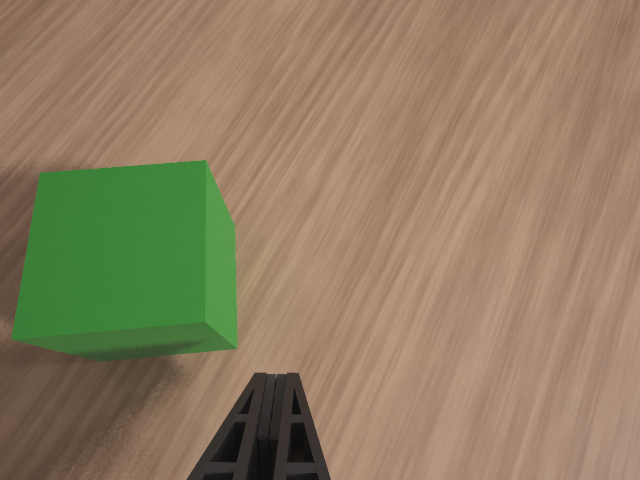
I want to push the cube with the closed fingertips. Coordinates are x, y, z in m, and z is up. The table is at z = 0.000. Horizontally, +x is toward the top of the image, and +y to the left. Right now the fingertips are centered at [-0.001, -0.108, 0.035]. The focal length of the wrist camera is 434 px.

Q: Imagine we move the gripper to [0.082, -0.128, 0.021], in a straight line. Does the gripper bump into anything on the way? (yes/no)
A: no

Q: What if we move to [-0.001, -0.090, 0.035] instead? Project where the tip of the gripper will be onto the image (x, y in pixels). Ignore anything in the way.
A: [204, 399]

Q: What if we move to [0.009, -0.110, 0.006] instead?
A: [292, 368]
